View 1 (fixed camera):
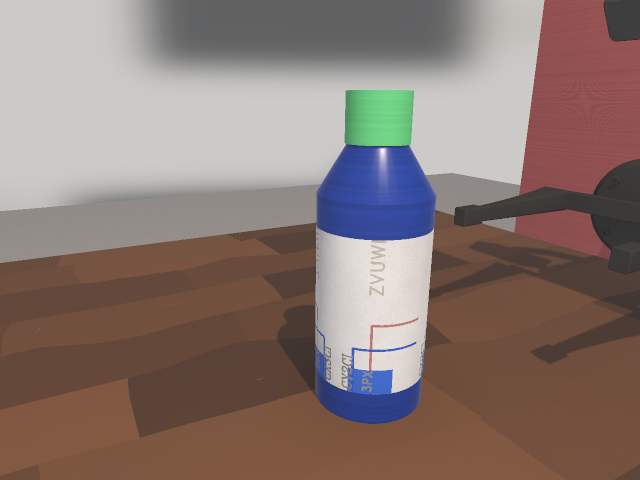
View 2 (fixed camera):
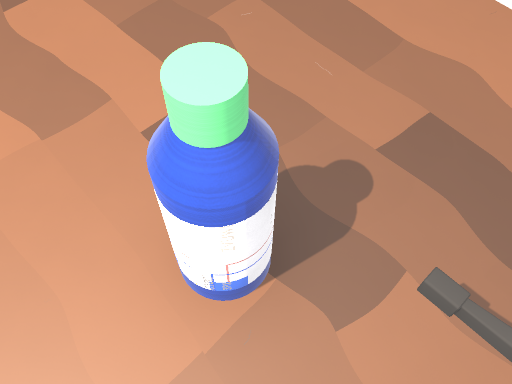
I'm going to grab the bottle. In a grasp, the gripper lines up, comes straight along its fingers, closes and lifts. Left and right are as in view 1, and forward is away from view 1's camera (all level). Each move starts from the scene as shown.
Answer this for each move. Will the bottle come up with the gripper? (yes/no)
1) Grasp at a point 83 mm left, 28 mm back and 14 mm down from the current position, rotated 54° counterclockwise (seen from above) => yes
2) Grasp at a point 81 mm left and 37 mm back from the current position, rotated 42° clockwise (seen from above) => yes
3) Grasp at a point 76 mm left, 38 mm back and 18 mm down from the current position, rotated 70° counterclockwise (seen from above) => yes
